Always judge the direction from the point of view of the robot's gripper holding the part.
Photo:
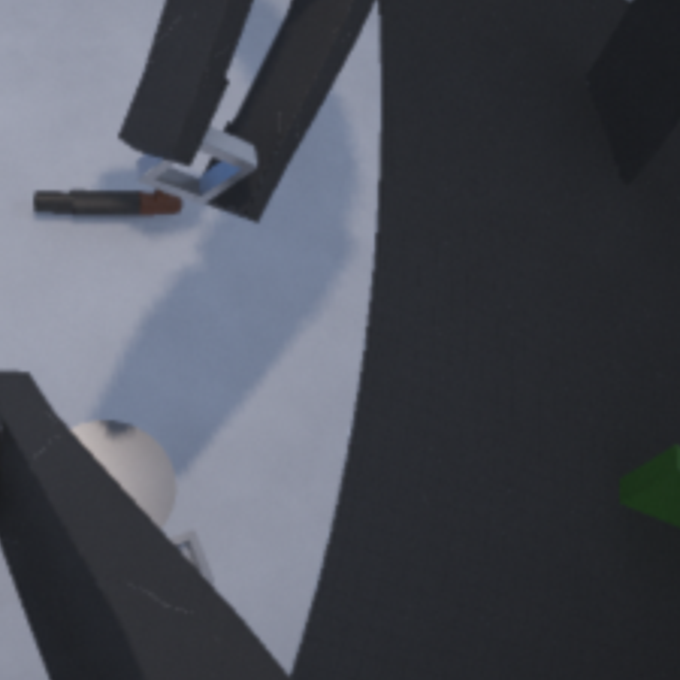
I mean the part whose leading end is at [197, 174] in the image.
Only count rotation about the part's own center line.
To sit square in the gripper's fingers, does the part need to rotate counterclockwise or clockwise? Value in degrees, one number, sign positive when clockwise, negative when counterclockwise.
-18.1
